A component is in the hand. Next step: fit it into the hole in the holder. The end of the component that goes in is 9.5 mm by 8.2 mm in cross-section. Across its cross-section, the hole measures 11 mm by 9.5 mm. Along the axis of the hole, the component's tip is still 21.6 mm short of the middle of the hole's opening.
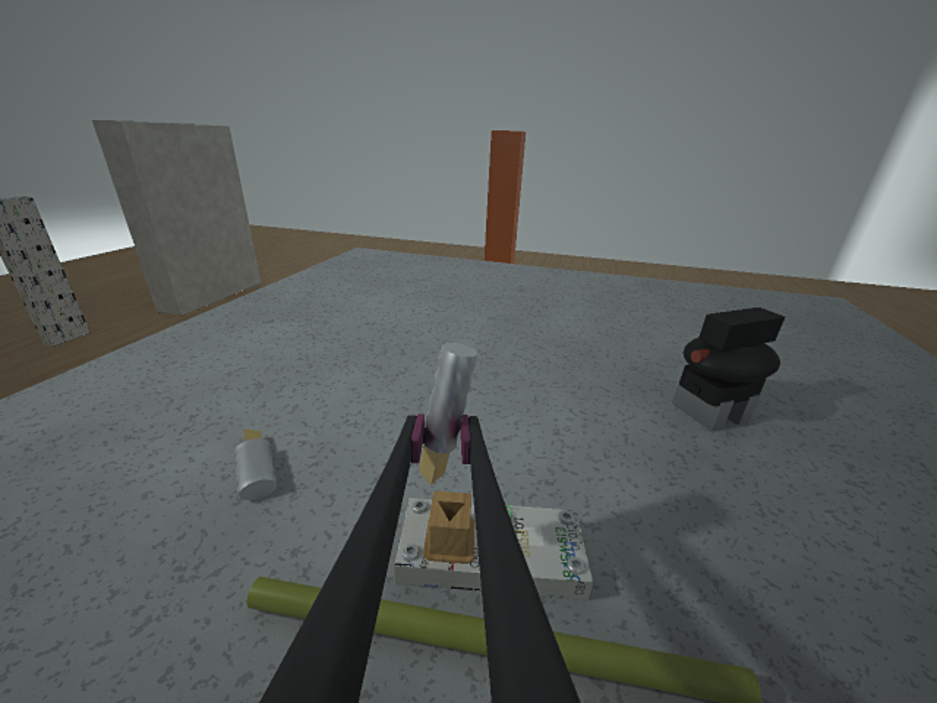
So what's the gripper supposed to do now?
Swing the component's top 11° left and 12° to the near side, pivoting on its tip. Twist it 4° clockwise, as seen from its top. Move the component 7.4 mm right and 6.1 mm to the far side. Then guide it straight in.
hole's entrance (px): (450, 508)
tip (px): (430, 478)
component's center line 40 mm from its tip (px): (454, 371)
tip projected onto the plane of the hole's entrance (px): (431, 521)
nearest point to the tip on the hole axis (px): (451, 465)
